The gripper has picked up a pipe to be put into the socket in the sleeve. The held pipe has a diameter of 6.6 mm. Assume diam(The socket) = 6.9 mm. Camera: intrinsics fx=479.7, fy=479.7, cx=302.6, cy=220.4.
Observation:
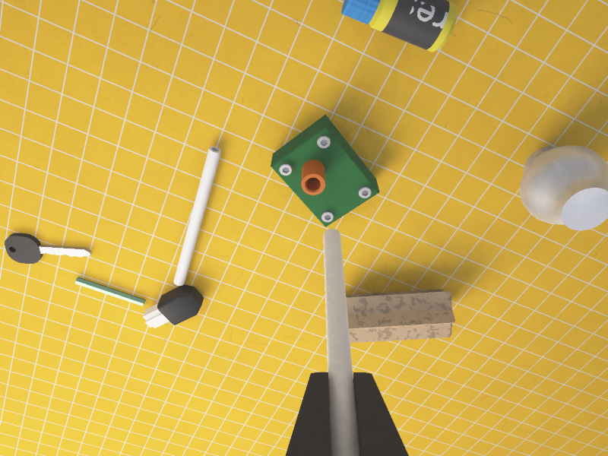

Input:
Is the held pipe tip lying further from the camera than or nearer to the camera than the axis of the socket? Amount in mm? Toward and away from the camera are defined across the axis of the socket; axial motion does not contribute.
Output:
Nearer, 1.9 mm
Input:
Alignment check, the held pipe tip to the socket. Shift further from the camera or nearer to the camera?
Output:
Further
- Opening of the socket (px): x=313, y=184
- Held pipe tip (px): x=331, y=235
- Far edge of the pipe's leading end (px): x=332, y=243
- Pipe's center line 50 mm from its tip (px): x=337, y=329
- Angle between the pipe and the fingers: 6°
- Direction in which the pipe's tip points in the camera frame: [0.02, -0.52, 0.85]
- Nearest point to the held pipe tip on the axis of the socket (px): x=313, y=240
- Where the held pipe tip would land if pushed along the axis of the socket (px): x=328, y=180
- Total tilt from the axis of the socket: 0°
